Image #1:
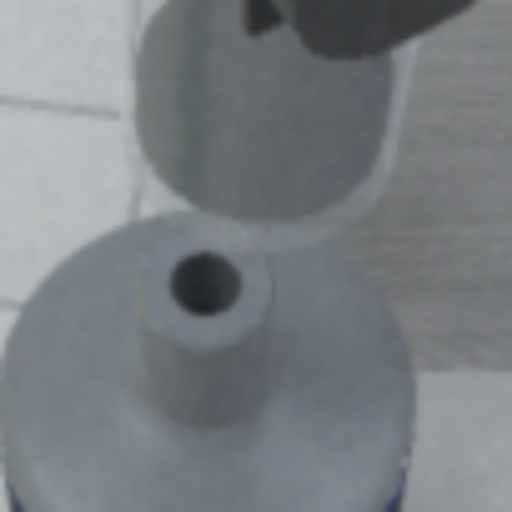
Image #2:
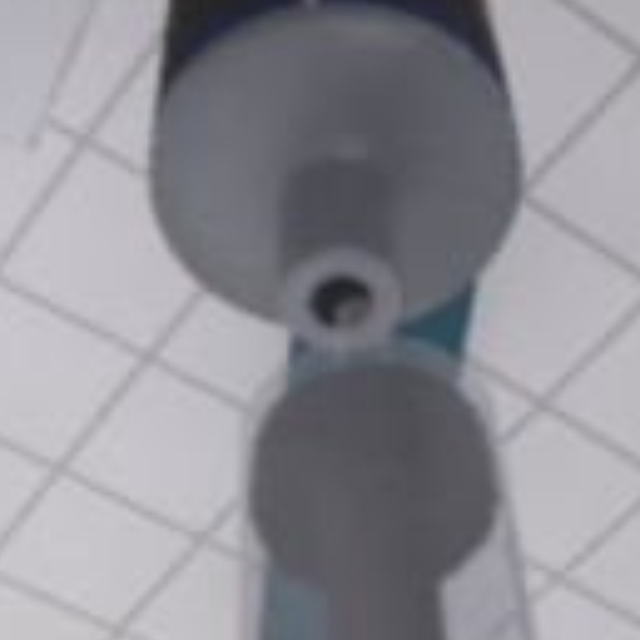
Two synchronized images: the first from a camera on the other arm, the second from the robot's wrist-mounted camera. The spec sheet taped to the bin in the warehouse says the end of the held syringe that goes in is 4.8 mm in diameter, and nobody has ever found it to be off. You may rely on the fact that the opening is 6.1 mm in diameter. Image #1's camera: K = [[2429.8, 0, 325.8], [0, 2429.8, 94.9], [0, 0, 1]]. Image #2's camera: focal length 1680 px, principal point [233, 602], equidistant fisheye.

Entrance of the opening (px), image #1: [205, 283]
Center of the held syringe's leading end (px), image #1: [245, 246]
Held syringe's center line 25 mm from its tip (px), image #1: [264, 81]
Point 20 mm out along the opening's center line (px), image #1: [205, 162]
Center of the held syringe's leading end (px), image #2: [358, 315]
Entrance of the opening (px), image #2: [341, 302]
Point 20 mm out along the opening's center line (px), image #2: [347, 443]
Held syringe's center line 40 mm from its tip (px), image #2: [386, 633]
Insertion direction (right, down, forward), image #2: [0.02, -0.72, 0.69]
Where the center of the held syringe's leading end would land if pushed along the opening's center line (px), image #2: [356, 276]
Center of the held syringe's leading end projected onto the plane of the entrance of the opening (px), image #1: [244, 281]
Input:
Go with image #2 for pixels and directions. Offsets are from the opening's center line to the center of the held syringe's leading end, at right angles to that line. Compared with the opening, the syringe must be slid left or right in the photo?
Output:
Left
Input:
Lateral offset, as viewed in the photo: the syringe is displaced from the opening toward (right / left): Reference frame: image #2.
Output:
Right
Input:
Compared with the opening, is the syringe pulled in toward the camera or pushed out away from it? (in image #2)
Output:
Pulled in
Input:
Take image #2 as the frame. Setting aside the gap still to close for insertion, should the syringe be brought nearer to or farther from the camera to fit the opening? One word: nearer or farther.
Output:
farther
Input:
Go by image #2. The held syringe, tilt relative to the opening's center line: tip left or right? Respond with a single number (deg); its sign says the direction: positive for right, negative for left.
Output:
-1.1
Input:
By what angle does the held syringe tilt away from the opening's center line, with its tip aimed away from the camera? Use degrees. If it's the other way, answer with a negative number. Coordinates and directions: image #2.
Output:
+2.3
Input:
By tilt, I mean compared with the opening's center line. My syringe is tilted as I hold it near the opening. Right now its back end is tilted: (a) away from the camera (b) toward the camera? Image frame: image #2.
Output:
b
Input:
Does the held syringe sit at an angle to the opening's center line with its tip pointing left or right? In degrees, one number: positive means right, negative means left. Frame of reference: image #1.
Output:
-2.6
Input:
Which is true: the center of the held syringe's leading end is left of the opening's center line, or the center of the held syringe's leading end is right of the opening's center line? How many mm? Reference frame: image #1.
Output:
Right, 3 mm
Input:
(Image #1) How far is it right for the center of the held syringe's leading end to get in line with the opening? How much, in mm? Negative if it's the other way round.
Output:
-3
